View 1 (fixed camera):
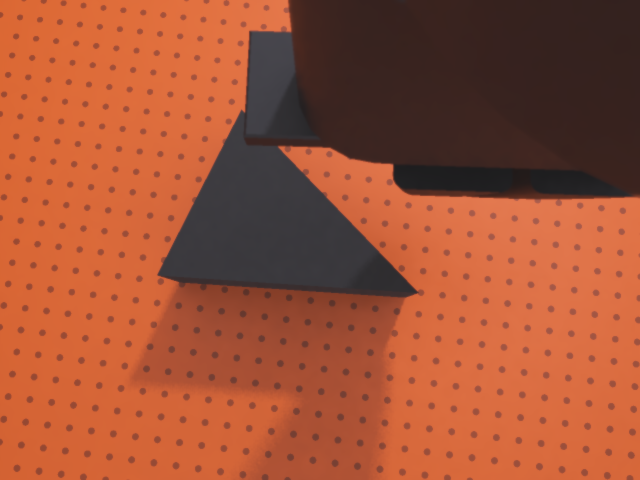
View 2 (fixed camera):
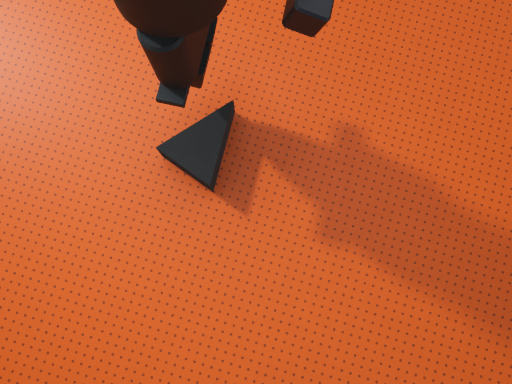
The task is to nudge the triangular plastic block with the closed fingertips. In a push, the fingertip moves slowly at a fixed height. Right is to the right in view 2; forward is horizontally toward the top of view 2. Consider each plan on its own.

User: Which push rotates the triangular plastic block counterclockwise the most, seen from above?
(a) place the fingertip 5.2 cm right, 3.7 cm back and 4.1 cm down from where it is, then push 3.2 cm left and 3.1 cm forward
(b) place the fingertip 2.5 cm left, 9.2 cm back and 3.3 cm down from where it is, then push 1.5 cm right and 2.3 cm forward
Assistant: (a)

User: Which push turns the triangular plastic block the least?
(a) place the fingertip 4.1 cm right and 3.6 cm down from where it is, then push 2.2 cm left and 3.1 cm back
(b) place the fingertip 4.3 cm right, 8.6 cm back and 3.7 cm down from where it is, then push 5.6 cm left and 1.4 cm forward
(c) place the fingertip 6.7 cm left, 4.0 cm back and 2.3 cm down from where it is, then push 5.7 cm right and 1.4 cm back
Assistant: (a)

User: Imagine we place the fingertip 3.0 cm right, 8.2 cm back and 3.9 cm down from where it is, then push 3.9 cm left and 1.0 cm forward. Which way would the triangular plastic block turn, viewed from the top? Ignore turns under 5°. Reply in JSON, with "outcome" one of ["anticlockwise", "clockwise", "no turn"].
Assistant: {"outcome": "clockwise"}

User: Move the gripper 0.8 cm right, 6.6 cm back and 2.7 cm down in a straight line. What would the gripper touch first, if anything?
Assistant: The triangular plastic block

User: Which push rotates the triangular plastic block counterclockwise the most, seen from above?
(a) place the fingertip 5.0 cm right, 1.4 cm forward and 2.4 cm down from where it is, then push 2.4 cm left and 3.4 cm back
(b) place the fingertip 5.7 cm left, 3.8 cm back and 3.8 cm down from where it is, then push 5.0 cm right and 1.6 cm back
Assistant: (b)

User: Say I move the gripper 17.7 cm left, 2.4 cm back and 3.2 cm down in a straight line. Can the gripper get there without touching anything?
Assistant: Yes.

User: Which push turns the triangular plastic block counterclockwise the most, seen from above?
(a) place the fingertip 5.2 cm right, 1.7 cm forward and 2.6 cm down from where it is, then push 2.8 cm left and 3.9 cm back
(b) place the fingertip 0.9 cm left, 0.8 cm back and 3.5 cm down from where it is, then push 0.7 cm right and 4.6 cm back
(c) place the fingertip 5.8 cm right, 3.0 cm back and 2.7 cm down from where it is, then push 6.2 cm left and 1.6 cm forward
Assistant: (c)
